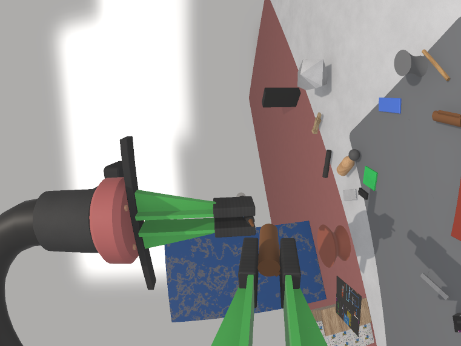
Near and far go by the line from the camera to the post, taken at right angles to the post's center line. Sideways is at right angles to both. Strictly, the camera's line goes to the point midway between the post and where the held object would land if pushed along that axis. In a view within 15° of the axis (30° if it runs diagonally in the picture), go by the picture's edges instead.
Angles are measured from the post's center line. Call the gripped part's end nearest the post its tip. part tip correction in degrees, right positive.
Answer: -13
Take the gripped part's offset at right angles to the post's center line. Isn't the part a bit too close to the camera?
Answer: Yes
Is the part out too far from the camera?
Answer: No
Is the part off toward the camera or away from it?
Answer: toward
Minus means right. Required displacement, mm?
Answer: 8.7 mm
